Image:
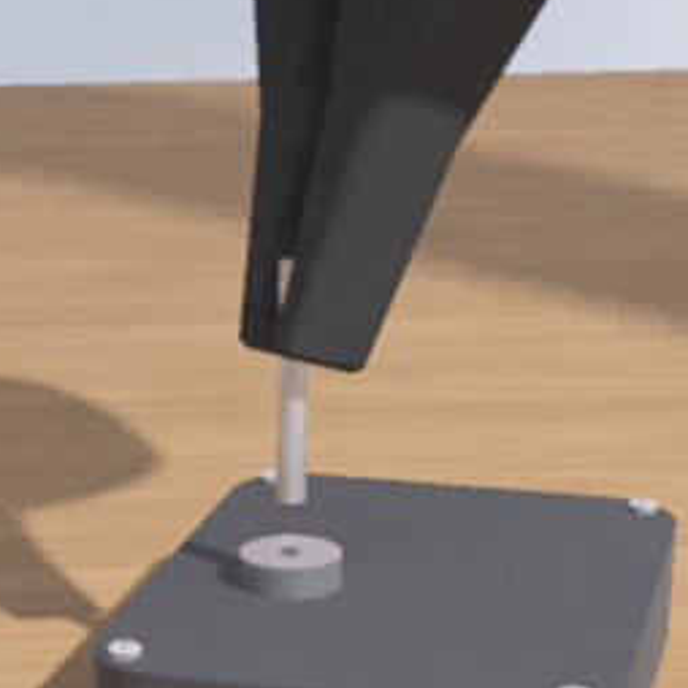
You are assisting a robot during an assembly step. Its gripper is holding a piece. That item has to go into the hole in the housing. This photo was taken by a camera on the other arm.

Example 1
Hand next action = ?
It's lined up and straight, so push it straight in.
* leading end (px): (290, 499)
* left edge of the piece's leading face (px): (275, 498)
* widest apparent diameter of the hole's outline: 32 px
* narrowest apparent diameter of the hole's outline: 10 px
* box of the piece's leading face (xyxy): [276, 494, 305, 503]
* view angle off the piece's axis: 72 degrees
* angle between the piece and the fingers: 19 degrees
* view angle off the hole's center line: 71 degrees
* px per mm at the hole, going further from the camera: 2.4
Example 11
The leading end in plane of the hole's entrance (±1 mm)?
no
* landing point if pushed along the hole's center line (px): (290, 551)
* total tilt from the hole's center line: 0 degrees
